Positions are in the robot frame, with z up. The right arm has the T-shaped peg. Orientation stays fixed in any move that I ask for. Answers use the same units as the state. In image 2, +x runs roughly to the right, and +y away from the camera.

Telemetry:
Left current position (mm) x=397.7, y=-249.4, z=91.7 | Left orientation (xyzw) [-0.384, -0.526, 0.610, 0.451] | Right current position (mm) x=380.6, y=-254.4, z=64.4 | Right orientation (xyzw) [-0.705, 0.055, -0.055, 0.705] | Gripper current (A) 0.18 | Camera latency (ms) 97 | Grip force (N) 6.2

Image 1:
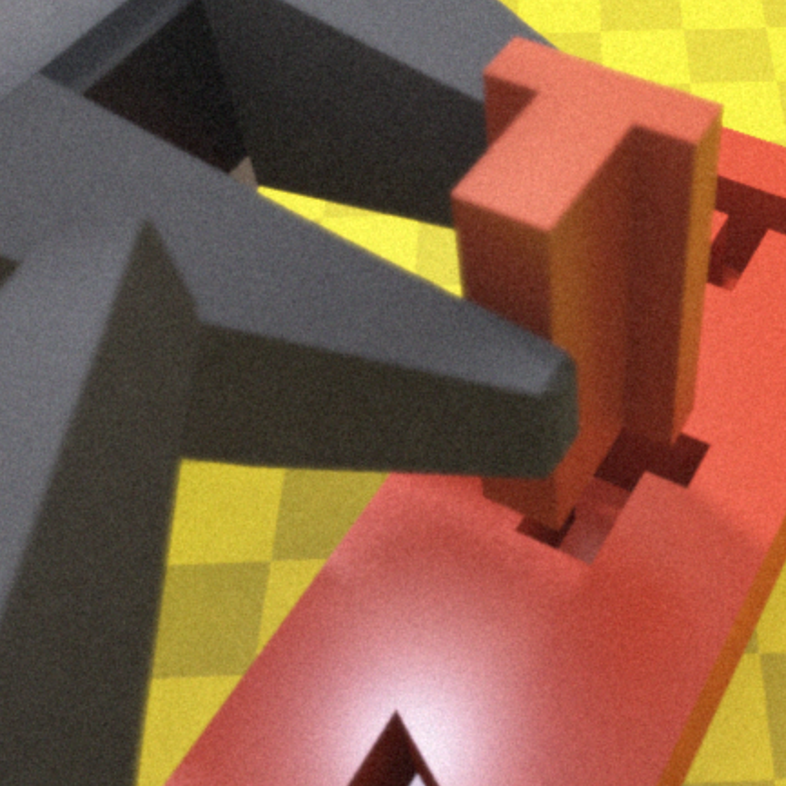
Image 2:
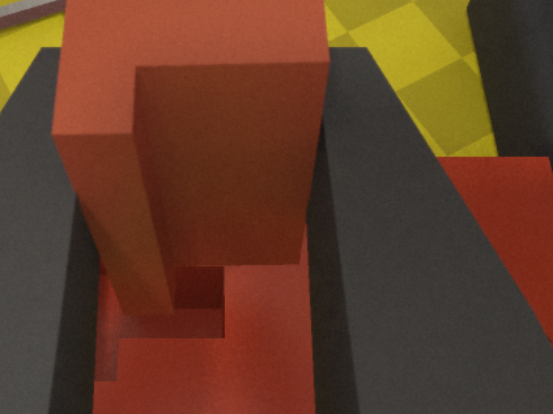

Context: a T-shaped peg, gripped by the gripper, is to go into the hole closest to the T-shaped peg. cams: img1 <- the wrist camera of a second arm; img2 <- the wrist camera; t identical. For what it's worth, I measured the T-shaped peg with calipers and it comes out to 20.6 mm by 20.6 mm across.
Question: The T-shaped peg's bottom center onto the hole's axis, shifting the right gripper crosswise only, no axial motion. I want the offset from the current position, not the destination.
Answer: x=-9.3, y=-0.3, z=0.0

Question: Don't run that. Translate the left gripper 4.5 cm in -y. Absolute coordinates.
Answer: x=397.7, y=-294.4, z=91.7
